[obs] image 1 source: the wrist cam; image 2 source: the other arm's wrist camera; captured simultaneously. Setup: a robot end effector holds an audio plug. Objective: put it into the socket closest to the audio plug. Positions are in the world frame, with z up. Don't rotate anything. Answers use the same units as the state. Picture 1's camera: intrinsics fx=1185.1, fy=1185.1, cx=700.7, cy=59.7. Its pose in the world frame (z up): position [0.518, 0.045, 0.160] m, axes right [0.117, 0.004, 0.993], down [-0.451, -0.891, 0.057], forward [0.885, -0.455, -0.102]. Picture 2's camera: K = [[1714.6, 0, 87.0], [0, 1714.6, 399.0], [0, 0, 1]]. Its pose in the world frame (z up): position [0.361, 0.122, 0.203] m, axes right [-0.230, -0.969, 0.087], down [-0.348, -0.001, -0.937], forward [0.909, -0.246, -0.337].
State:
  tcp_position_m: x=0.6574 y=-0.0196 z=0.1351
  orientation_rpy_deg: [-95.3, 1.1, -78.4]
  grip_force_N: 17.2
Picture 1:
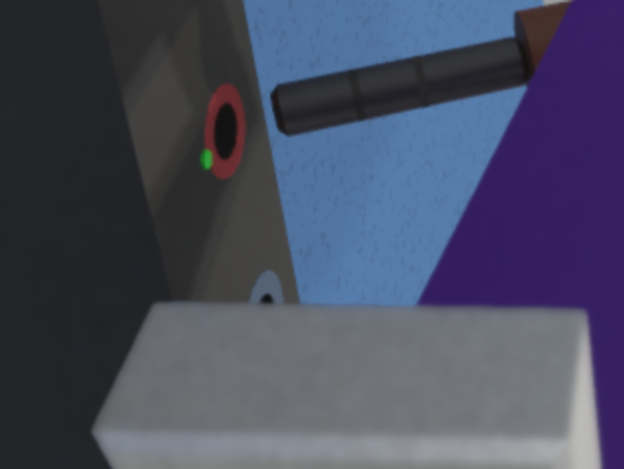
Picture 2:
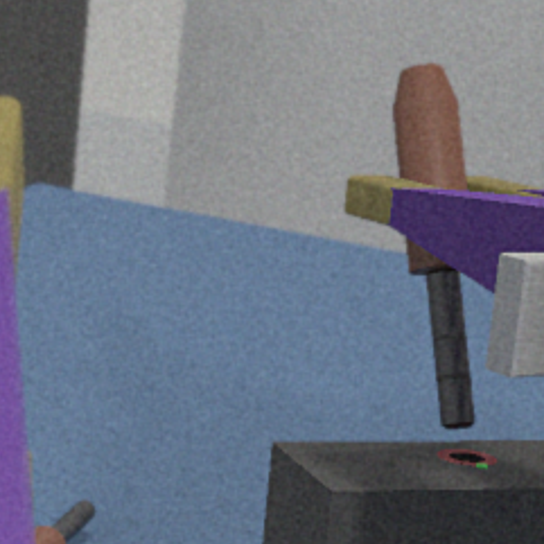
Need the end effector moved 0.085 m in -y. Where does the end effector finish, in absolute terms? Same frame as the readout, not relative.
x=0.6574 y=-0.1046 z=0.1351
